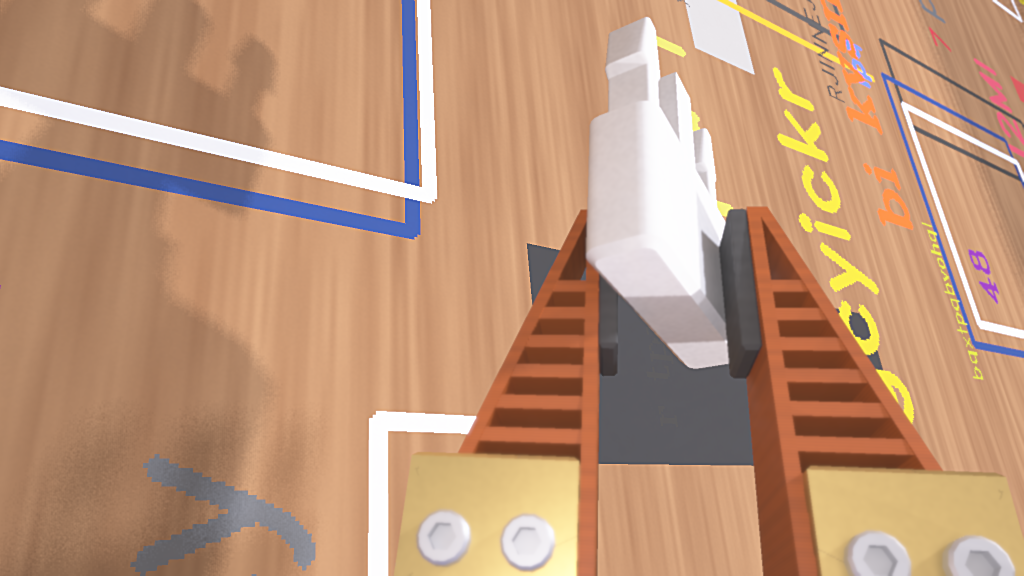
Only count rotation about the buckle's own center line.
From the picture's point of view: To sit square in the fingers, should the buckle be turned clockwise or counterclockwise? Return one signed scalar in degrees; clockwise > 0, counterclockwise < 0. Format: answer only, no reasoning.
25
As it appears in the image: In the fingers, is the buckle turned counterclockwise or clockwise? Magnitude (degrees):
counterclockwise, 25°
